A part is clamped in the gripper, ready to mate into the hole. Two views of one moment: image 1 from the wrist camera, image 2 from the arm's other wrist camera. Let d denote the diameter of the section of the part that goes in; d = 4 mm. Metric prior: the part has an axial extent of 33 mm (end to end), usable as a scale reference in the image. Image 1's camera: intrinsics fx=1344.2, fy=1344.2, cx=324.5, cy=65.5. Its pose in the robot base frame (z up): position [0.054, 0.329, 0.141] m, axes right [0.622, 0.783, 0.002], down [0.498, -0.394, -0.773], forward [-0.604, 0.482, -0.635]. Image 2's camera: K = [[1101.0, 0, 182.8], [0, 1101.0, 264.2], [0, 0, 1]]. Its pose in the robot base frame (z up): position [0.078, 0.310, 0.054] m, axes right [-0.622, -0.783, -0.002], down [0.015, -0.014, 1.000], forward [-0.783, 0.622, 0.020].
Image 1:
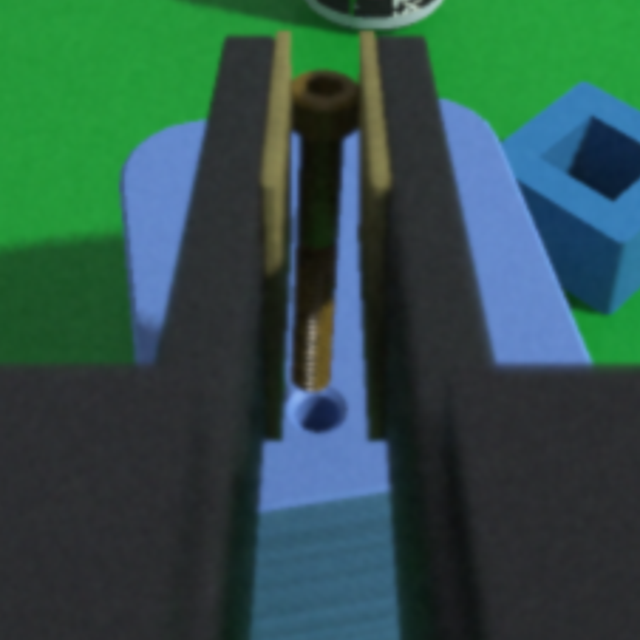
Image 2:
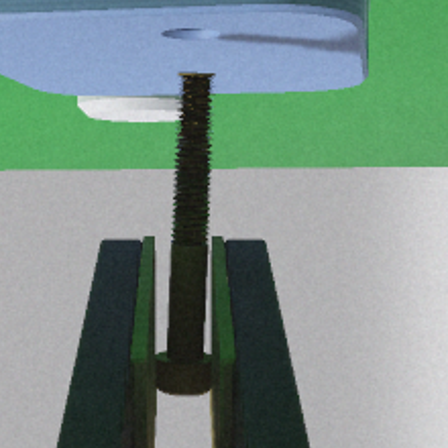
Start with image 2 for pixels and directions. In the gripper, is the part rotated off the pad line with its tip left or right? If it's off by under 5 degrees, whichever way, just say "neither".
neither

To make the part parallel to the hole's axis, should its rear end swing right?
yes

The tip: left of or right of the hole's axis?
right

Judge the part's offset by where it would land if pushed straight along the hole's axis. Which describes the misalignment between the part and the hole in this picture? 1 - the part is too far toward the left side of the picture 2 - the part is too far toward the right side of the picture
2

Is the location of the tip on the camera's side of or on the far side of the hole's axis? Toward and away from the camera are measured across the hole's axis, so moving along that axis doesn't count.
far side

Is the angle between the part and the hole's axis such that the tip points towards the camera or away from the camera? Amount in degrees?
towards, 9 degrees
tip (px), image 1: (310, 379)
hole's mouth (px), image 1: (317, 409)
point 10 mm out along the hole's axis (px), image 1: (317, 342)
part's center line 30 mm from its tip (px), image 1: (323, 113)
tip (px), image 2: (196, 72)
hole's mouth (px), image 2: (190, 34)
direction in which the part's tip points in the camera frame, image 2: [0.04, -0.98, -0.17]
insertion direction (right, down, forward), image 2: [0.00, -1.00, -0.02]
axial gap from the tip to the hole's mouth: 3.7 mm
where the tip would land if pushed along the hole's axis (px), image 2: (196, 35)
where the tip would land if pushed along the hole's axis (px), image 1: (310, 402)
